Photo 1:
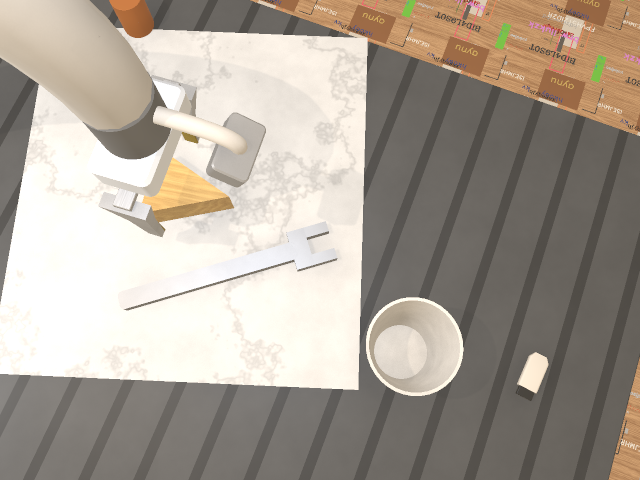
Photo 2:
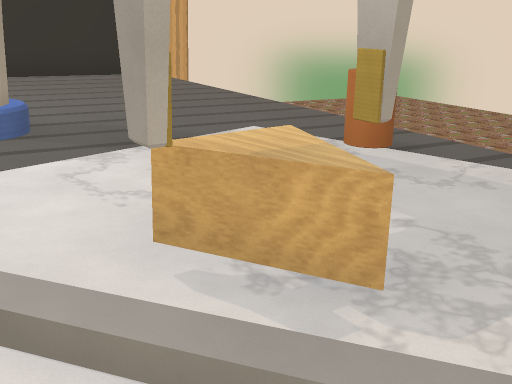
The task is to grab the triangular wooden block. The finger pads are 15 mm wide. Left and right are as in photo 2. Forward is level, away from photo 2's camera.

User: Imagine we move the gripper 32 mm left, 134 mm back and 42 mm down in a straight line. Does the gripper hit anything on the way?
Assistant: Yes
